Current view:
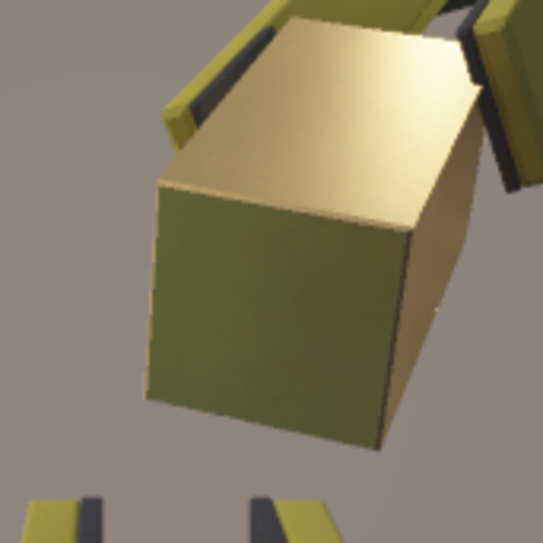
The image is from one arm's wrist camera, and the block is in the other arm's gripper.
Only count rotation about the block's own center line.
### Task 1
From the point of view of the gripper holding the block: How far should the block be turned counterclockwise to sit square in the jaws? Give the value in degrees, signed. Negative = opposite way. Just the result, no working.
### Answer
-26

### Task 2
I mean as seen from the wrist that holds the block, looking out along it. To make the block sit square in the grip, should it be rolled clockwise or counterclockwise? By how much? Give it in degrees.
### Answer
clockwise, 26°

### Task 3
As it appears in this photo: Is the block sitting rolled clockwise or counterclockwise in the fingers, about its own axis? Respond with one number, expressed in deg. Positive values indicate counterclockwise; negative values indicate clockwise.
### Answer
-26
